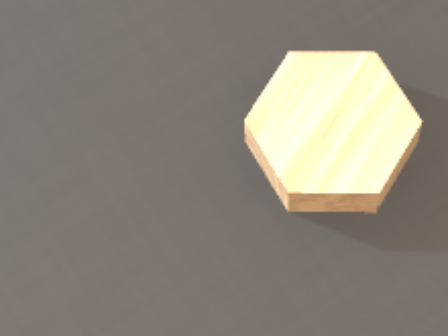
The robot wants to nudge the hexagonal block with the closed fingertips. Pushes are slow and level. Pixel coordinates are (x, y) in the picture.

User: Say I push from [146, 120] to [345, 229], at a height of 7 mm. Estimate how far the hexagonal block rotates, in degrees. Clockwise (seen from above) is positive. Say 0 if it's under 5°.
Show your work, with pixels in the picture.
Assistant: In the picture, it goes mostly right.
The center of mass is at [332, 131].
The push's line passes below the center of mass.
Pushing right, below the center of mass, turns it counterclockwise.
Answer: -25
